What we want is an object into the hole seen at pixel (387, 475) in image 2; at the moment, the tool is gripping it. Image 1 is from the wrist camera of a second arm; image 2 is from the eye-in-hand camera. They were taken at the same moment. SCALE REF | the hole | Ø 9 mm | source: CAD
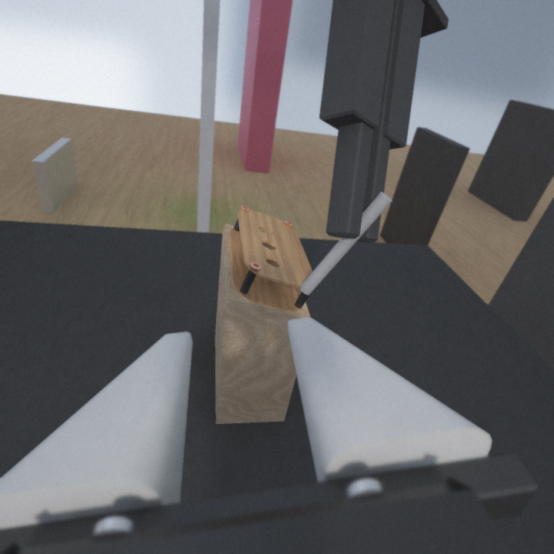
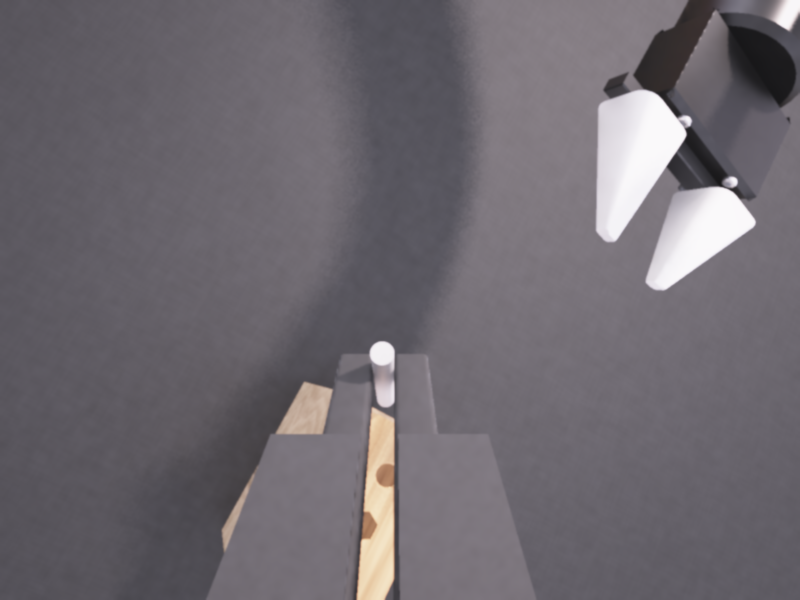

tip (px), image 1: [304, 290]
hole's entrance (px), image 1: [273, 262]
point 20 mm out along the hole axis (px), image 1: [287, 233]
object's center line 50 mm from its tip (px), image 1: [365, 220]
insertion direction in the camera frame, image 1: [-0.40, 0.78, 0.47]
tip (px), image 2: [385, 398]
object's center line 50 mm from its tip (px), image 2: [383, 366]
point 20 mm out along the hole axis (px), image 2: [391, 480]
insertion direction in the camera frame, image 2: [-0.09, 0.21, 0.97]
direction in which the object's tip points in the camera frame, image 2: [0.00, 0.35, 0.94]
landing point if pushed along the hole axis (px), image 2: [385, 398]
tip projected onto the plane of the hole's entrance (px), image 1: [303, 293]

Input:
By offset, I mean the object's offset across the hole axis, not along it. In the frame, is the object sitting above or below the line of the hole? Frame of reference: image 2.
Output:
Above

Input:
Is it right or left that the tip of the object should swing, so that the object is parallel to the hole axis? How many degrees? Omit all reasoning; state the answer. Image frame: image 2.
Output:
left, 5.1 degrees

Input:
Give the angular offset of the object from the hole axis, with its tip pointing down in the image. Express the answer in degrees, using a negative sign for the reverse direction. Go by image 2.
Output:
8.1

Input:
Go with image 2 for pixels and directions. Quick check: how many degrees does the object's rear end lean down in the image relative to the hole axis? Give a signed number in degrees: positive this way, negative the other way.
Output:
-8.1

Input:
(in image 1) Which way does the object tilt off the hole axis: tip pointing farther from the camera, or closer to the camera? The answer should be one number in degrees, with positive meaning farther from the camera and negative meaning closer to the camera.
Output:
0.9

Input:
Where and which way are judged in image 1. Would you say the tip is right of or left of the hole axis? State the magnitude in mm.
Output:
right, 23 mm

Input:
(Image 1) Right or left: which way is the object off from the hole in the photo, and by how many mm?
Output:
Right, 23 mm
